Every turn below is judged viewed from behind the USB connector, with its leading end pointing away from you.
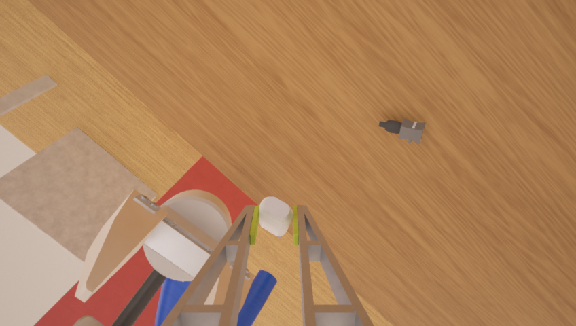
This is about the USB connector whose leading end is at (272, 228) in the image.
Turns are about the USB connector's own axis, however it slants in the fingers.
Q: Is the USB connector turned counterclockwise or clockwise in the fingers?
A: Clockwise

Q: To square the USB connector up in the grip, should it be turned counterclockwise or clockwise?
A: Counterclockwise
